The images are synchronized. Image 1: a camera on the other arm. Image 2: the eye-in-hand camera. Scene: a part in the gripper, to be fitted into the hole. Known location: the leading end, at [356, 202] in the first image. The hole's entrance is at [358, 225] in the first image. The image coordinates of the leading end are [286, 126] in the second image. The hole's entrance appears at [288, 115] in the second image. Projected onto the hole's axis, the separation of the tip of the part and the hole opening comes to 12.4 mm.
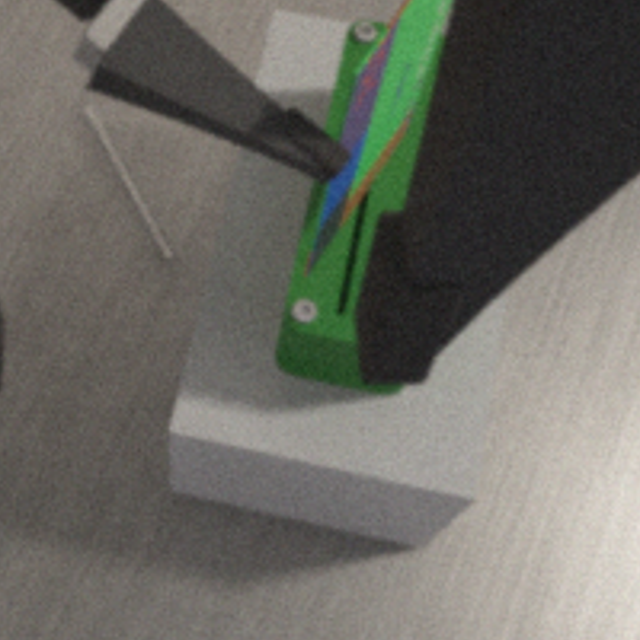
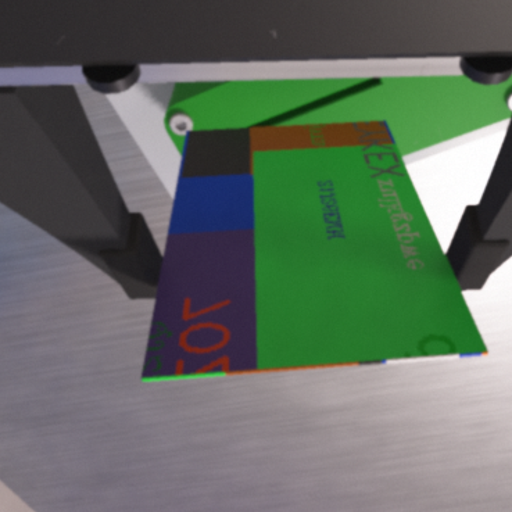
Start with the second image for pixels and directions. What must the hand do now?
Roll the part 20 deg anticlockwise, as seen from its back end. Move the part 0.6 mm to the right and 2.4 mm away from the viewer. Then push it straight in.
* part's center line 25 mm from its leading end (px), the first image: [371, 151]
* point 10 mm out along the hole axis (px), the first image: [363, 208]
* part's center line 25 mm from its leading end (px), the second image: [292, 172]
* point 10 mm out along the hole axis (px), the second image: [289, 130]
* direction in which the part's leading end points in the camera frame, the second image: [-0.08, -0.66, 0.74]
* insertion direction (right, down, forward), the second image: [-0.05, -0.67, 0.74]
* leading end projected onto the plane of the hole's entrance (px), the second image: [285, 107]
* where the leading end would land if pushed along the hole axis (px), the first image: [349, 223]
